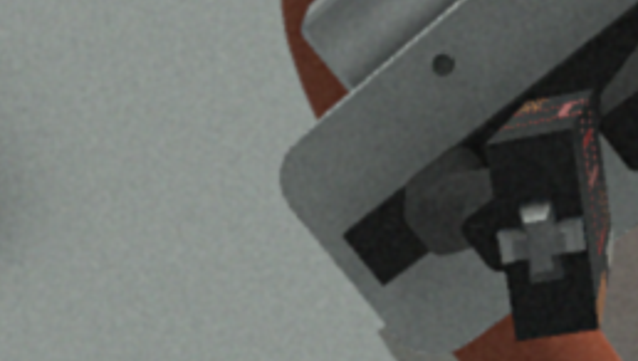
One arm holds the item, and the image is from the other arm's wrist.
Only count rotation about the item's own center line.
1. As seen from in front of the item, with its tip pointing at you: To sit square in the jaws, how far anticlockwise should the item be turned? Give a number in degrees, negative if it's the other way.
+28

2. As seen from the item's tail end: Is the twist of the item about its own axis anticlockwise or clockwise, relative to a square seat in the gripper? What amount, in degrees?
Anticlockwise, 28°

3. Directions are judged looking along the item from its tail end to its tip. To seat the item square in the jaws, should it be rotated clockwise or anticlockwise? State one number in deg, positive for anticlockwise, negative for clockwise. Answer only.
-28

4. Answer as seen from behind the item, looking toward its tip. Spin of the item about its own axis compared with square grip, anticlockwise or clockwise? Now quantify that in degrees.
Anticlockwise, 28°
